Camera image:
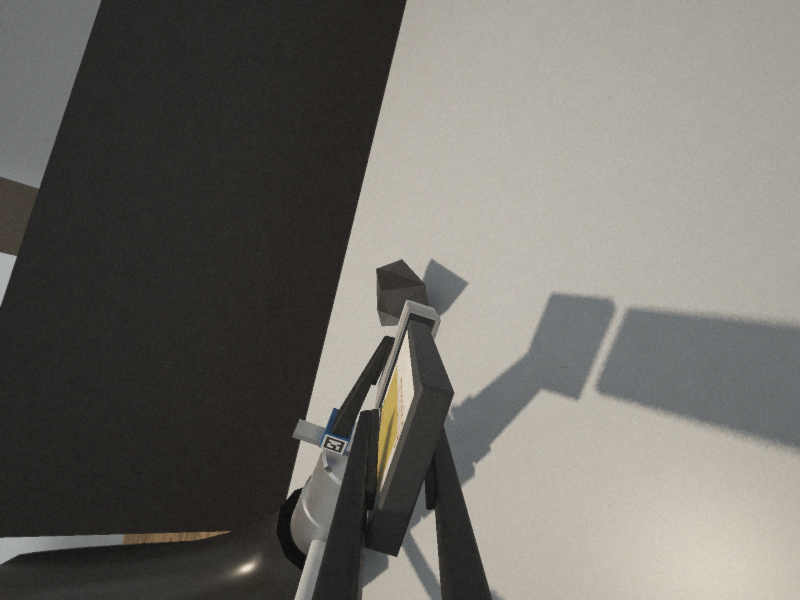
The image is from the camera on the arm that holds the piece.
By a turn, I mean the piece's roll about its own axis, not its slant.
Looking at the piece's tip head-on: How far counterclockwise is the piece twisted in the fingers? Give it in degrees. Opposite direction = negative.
19
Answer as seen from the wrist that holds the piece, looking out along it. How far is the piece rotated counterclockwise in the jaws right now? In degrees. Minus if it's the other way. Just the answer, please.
-19
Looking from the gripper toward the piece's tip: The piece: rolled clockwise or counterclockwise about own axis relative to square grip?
clockwise
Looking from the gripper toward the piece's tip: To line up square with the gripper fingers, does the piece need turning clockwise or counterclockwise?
counterclockwise
